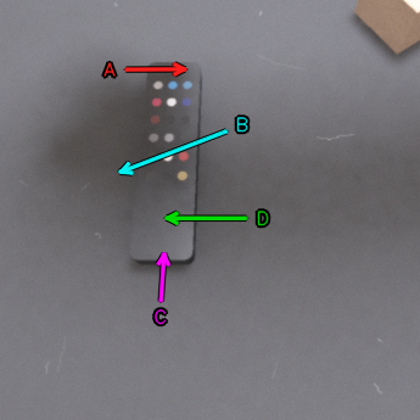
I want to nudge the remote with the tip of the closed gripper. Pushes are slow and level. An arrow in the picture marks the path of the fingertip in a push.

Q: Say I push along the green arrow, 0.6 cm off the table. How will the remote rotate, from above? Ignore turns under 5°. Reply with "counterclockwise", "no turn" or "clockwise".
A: clockwise

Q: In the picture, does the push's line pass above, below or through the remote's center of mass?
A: Below it

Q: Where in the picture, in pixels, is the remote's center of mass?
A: (169, 156)

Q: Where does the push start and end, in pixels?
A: From (245, 218) to (167, 218)
